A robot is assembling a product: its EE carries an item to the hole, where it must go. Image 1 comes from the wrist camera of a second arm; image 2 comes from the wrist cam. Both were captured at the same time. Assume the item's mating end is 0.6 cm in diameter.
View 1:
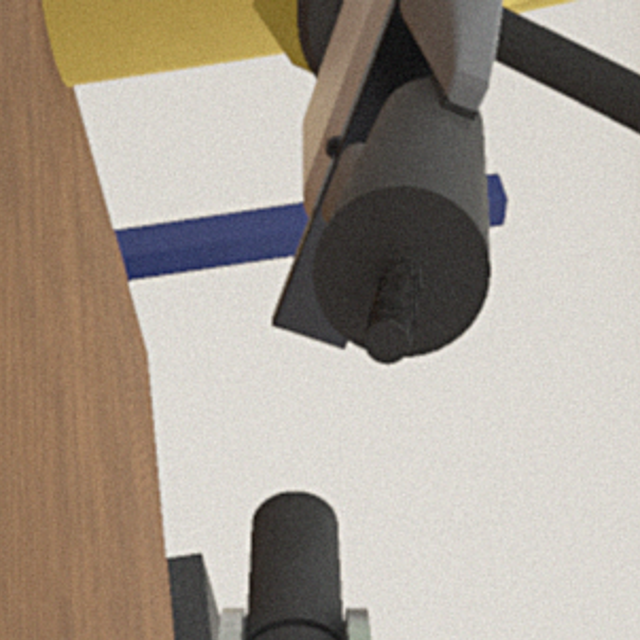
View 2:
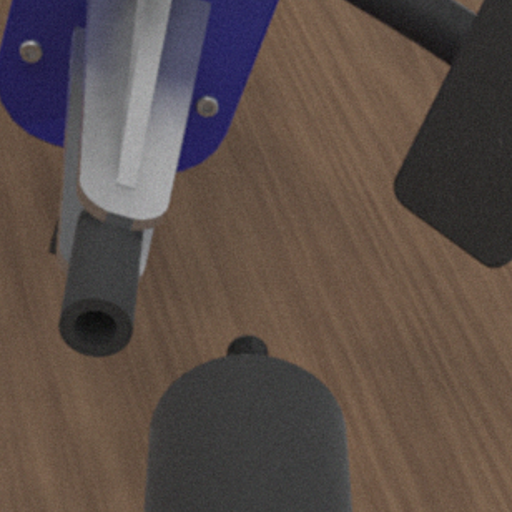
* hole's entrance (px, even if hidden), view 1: [294, 525]
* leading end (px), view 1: [386, 344]
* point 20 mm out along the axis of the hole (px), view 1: [294, 439]
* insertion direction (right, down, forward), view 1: [0.00, 0.64, -0.77]
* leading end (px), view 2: [247, 352]
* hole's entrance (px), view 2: [95, 328]
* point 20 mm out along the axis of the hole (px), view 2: [82, 418]
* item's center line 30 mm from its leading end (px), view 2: [247, 475]
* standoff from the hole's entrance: 10.5 mm
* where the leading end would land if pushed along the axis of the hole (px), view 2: [247, 307]
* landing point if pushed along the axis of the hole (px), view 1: [393, 387]

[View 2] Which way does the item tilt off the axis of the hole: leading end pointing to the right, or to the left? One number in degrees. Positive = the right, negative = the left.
1

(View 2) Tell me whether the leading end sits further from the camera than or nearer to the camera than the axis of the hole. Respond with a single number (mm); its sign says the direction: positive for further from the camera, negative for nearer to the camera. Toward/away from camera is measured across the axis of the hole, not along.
-6.0

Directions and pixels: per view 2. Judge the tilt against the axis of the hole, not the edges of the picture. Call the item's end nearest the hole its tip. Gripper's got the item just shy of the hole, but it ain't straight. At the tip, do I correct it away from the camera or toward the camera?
Toward

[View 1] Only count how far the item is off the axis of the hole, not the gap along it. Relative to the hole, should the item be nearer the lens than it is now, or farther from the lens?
Farther

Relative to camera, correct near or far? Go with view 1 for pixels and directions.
Far

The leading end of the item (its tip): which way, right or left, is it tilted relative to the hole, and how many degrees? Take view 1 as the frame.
Left, 9°

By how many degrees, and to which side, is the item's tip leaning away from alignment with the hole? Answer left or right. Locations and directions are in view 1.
9 degrees, left
